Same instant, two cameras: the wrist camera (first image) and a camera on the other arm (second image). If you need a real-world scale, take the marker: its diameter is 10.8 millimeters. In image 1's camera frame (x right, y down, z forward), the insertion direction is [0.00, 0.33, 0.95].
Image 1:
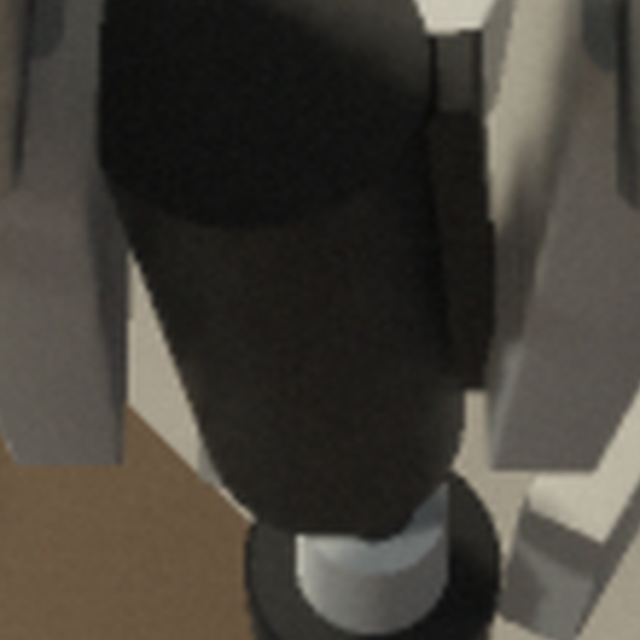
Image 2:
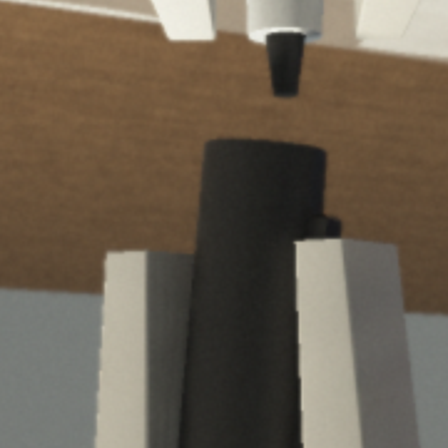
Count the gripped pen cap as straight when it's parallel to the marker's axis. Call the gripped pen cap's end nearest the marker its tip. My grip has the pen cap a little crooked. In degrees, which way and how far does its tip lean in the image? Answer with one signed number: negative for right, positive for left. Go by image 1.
-5°
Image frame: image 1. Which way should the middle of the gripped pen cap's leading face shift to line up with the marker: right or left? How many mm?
Right, 3 mm
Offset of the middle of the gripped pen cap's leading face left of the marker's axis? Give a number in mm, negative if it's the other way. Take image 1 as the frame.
3
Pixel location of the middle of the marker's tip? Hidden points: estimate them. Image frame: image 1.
(374, 462)
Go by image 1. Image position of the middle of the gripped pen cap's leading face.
(334, 415)
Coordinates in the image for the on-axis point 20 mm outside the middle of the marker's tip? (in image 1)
(377, 337)
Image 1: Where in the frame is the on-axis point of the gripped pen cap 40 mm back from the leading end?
(259, 93)
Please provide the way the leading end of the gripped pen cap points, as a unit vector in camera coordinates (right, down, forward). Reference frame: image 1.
[0.08, 0.33, 0.94]
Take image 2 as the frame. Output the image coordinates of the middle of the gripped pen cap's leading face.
(265, 146)
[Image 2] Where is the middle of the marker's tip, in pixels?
(285, 95)
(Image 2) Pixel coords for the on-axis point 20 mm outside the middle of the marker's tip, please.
(285, 251)
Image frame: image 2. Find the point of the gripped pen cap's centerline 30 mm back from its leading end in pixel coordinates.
(247, 386)
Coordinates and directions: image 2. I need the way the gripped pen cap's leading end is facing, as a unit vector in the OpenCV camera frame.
[0.07, -0.98, 0.20]
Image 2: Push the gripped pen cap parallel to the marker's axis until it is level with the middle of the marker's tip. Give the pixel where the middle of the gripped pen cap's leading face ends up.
(266, 96)
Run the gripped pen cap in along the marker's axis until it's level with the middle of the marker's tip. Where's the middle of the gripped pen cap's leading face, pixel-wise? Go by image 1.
(334, 453)
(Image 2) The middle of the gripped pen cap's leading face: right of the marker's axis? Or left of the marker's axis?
Left
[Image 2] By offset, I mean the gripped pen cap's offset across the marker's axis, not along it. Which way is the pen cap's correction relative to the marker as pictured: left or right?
Right
